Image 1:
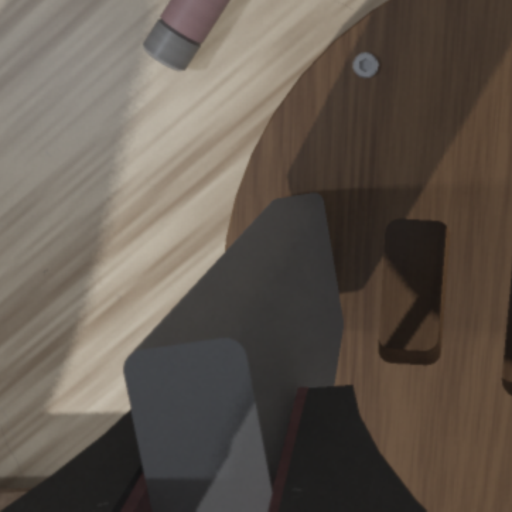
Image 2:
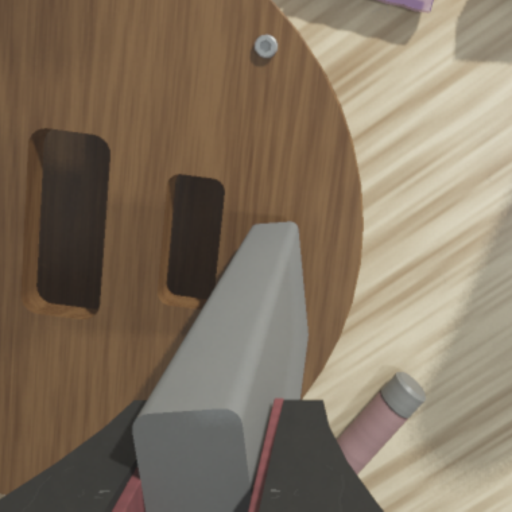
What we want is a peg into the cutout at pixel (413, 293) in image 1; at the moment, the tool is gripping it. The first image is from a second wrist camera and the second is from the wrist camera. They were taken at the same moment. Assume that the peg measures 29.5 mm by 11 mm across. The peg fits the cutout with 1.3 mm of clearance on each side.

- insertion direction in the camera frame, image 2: [0.00, -0.16, 0.99]
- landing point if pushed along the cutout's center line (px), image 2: (281, 279)
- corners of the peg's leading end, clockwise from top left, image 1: (268, 199), (321, 191), (345, 331), (292, 339)
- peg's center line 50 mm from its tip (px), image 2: (242, 410)
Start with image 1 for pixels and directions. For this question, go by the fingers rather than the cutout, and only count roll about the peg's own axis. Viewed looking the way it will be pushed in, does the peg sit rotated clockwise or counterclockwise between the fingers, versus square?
counterclockwise
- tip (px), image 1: (307, 266)
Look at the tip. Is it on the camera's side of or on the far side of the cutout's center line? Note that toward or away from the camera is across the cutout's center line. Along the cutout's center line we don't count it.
camera's side
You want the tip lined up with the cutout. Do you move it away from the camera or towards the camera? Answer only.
away
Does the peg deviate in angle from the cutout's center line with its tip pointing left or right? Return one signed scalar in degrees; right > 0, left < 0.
1
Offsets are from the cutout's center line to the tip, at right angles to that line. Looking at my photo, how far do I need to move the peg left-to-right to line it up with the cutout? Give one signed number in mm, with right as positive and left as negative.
+22 mm
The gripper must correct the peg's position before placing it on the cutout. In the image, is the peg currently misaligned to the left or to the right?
To the left
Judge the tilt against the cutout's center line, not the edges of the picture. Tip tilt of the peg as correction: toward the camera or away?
As correction, the tip should be tilted 2° toward the camera.
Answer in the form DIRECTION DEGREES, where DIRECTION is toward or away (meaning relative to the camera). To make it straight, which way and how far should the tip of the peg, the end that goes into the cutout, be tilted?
toward 2
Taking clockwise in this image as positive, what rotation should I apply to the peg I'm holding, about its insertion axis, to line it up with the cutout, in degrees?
+12°
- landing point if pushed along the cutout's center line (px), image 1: (309, 260)
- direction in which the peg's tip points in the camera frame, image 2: [0.00, -0.20, 0.98]
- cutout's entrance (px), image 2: (190, 243)
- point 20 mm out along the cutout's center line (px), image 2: (163, 267)
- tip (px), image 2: (279, 284)
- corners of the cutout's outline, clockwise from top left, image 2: (167, 172), (226, 180), (212, 311), (156, 303)
